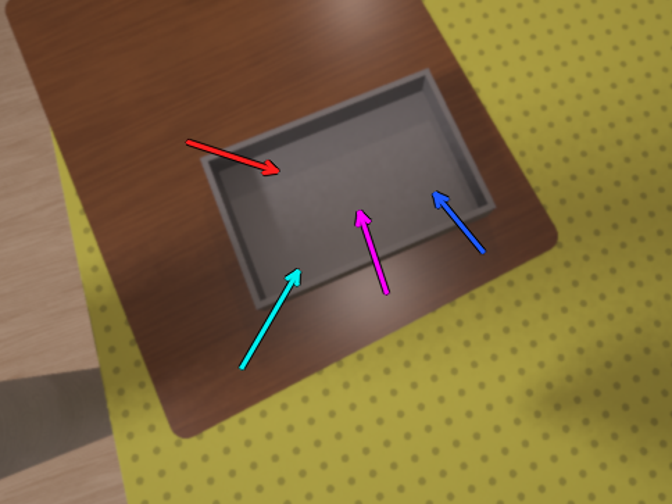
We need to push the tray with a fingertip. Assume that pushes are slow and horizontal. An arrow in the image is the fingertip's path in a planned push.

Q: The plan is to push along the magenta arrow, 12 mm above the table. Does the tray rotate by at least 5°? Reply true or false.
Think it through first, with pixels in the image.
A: The push goes from [386, 292] to [359, 212].
In the image, it goes mostly up.
The center of mass is at [348, 190].
The push's line passes through the center of mass.
Pushing up, through the center of mass, slides it with almost no turn.
Answer: false
